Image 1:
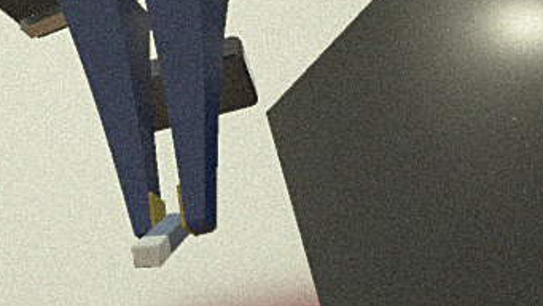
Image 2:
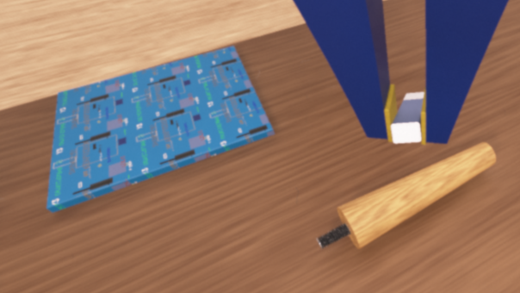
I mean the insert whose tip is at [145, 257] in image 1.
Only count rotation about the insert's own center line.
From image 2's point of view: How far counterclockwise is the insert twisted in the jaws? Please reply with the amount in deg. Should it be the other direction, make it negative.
8
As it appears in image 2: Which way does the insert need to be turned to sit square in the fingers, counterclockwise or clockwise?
clockwise
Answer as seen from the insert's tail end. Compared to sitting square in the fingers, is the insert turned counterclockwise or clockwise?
counterclockwise
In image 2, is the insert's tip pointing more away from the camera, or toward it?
away
